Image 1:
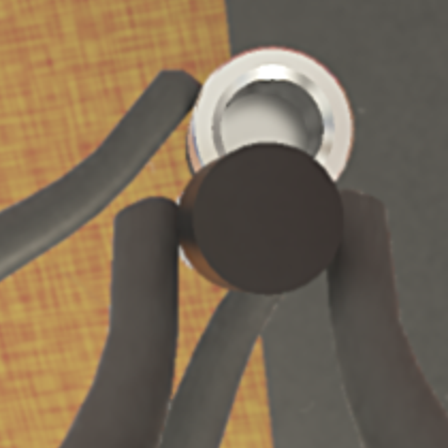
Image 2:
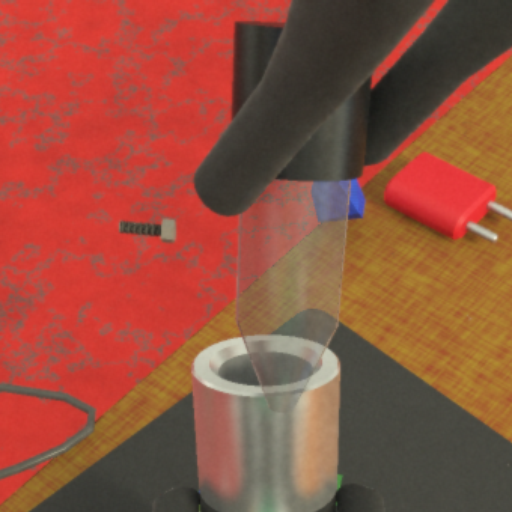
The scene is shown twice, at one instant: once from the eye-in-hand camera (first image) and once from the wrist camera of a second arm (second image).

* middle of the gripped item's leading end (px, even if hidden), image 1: (208, 228)
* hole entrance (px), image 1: (273, 128)
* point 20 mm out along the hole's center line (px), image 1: (288, 114)
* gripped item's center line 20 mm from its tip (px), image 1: (231, 224)
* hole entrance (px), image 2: (265, 362)
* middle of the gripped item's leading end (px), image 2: (281, 408)
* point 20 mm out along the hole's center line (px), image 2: (263, 224)
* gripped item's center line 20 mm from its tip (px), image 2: (290, 256)
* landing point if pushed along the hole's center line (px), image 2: (281, 410)
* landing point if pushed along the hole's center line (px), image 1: (208, 228)
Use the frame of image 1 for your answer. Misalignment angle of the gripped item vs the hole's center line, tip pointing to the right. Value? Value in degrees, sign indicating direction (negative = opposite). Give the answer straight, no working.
-6
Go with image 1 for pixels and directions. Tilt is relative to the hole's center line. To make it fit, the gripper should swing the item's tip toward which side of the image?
Right
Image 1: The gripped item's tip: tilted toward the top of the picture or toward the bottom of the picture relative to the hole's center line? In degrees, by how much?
0 degrees
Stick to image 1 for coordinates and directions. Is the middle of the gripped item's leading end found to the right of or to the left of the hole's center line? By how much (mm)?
8.8 mm left
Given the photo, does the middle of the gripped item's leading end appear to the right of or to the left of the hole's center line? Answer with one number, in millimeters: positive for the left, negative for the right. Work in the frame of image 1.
8.8
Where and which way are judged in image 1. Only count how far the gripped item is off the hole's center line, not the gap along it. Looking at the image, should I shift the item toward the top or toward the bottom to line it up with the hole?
Shift it toward the top of the image.
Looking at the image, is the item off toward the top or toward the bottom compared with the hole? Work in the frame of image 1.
It's off toward the bottom of the image.
